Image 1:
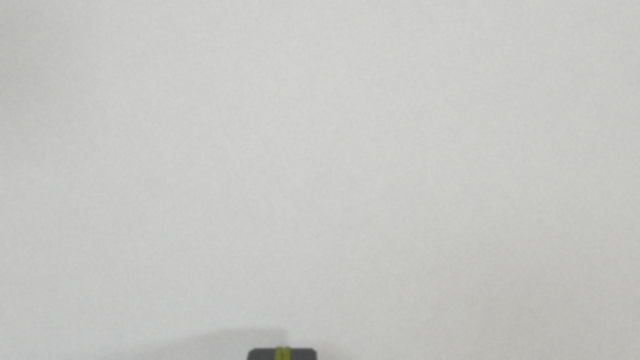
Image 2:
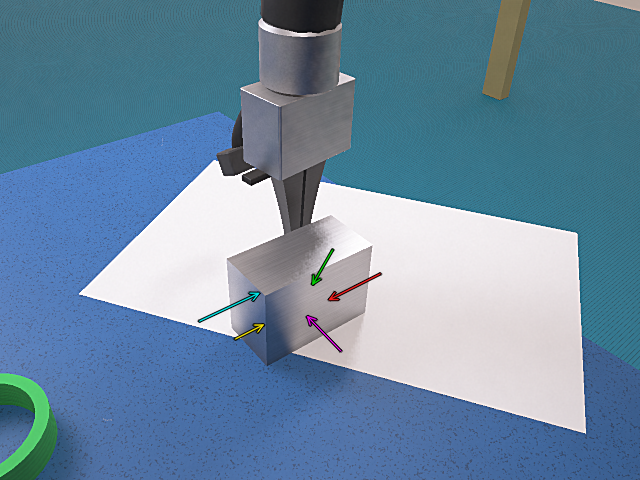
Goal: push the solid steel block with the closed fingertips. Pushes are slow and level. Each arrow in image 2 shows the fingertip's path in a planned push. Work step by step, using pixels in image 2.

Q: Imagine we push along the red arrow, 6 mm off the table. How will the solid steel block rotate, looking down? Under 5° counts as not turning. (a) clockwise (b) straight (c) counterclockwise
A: Center of mass: [300, 287]
Path: [380, 273] to [329, 299]
The line of the push goes through the center of mass.
That leaves almost no lever to turn it.
Answer: b
